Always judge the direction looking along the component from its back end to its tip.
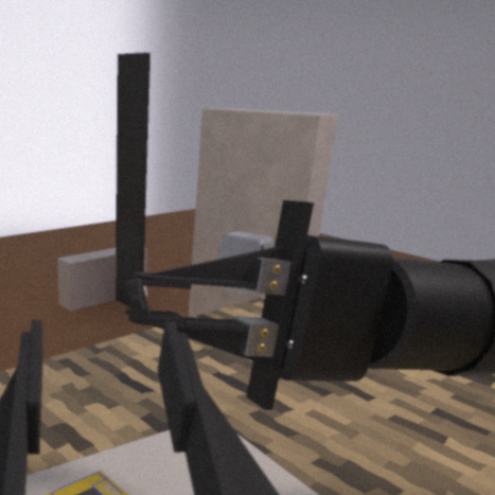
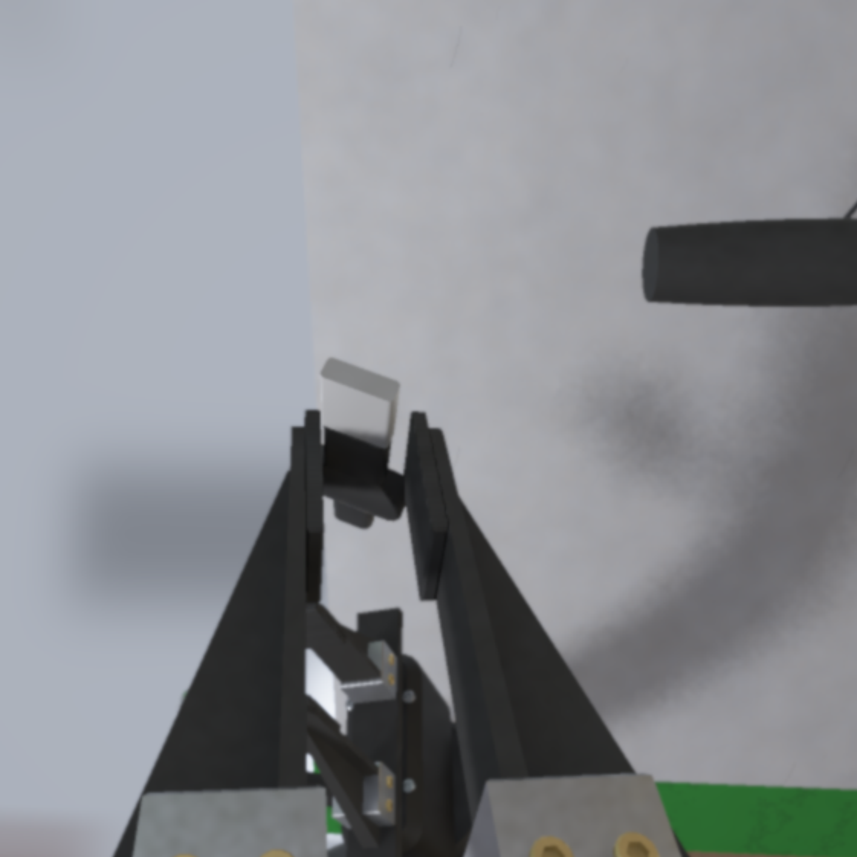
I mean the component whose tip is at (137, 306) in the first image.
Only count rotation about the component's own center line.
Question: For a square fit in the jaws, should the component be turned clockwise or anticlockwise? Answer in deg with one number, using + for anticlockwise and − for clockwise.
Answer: 24

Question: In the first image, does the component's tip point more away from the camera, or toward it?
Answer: Toward

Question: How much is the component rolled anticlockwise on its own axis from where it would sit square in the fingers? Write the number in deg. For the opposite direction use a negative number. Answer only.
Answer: -24
